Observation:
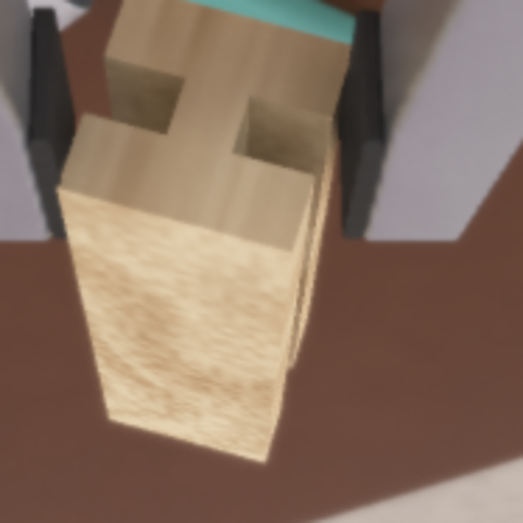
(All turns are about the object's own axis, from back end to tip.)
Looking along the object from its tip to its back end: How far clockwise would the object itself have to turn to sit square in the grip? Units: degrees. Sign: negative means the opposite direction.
17
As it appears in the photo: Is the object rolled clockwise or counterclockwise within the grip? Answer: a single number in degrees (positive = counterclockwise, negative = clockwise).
-17
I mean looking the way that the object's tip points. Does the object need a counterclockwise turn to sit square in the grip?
Yes
